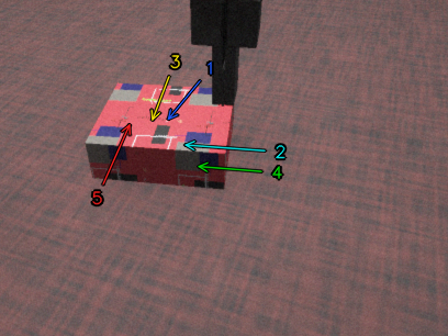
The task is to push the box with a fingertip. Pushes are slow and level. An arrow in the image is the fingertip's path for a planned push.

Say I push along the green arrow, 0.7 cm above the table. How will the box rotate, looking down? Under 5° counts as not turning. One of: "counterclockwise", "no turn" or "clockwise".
clockwise
